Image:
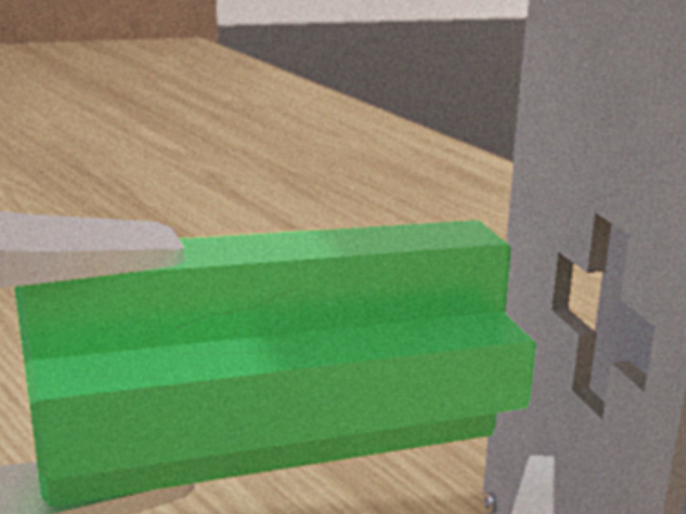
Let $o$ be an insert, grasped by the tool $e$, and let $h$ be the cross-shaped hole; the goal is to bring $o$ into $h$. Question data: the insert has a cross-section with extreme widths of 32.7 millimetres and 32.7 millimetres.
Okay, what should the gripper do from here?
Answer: It's lined up and straight, so guide it straight in.
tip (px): [491, 328]
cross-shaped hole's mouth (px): [598, 317]
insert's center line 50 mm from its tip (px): [159, 366]
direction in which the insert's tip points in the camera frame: [0.89, -0.12, 0.44]
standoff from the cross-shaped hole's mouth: 19.4 mm
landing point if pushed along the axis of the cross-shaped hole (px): [598, 318]
